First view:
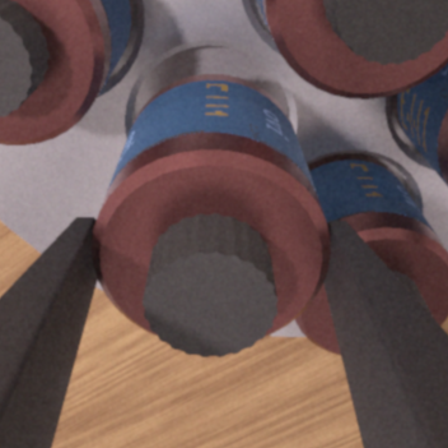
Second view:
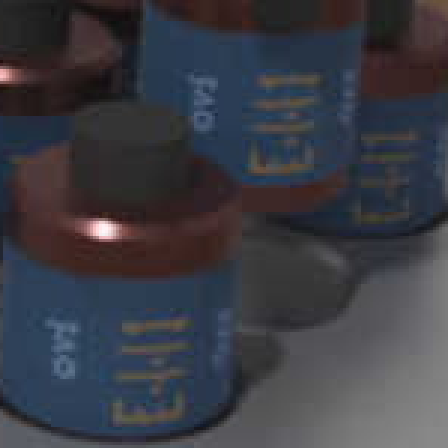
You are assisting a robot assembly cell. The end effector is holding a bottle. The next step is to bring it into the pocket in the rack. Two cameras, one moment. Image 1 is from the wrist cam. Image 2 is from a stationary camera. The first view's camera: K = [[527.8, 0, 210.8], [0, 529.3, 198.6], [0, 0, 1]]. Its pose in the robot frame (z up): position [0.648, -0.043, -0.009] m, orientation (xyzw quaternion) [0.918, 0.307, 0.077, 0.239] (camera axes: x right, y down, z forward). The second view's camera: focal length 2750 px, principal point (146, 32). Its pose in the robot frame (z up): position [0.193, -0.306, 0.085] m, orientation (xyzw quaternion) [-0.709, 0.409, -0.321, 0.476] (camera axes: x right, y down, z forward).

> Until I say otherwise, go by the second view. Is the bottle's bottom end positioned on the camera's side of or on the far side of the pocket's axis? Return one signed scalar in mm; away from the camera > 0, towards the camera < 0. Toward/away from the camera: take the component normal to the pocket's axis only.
+0.2
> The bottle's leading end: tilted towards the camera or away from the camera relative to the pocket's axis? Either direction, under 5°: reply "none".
none
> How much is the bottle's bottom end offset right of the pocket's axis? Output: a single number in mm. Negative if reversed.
-1.4
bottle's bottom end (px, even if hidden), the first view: (212, 154)
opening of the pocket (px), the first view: (210, 127)
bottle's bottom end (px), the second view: (240, 176)
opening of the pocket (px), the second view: (238, 276)
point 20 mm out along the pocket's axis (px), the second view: (245, 190)
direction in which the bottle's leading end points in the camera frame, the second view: [-0.07, 0.94, 0.34]
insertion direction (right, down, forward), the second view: [-0.07, 0.94, 0.34]
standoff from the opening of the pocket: 23.1 mm
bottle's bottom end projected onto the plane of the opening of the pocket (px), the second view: (231, 275)
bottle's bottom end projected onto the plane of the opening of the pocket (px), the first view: (212, 124)
